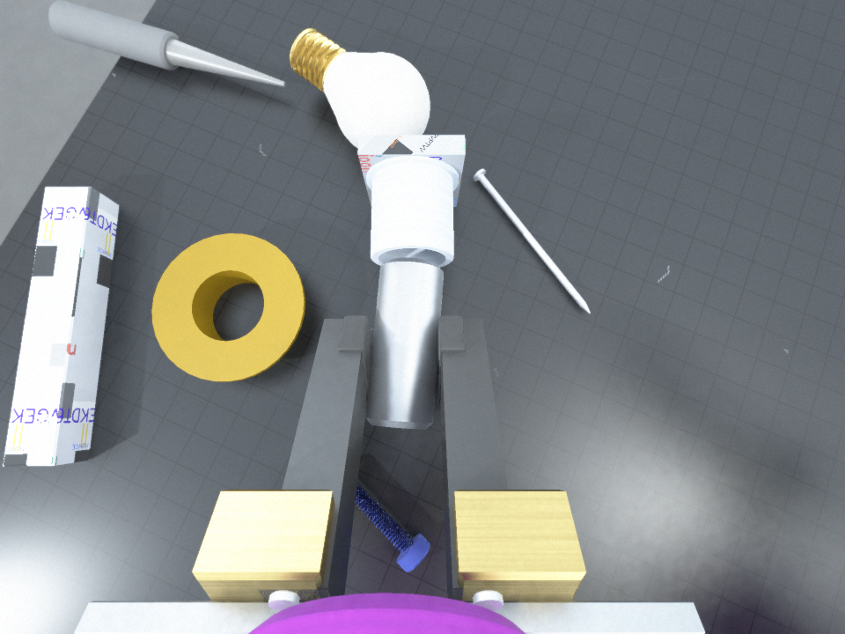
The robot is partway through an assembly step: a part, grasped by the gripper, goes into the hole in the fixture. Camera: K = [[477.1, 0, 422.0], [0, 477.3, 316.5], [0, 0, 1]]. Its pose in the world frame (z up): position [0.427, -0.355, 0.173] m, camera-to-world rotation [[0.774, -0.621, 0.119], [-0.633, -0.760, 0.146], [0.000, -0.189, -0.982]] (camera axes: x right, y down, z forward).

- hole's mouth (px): (412, 259)
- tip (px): (412, 265)
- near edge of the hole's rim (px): (412, 248)
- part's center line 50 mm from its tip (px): (399, 415)
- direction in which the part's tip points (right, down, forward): [0.08, -0.98, 0.19]
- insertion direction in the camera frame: [0.00, -0.98, 0.19]

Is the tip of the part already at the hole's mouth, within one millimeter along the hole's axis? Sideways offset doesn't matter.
yes
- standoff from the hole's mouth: 0.8 mm
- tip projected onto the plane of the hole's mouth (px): (412, 263)
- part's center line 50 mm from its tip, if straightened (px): (411, 416)

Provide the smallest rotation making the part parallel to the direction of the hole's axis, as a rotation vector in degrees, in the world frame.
[0, 0, 4]

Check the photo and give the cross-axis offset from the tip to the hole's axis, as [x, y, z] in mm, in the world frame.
[0.0, 0.0, 4.5]

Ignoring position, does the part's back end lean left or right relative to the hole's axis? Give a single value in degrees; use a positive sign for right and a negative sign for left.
-4

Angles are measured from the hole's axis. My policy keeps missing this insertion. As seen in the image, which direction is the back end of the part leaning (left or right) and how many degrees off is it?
Left, 4 degrees

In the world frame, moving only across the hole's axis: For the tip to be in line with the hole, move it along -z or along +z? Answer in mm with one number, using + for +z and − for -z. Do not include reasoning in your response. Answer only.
4.5

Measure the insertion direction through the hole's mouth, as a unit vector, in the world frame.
[0.63, 0.77, 0.00]

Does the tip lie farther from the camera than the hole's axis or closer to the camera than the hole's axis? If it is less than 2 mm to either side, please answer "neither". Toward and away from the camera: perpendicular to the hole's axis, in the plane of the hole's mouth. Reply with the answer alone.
farther

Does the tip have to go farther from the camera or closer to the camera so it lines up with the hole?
closer
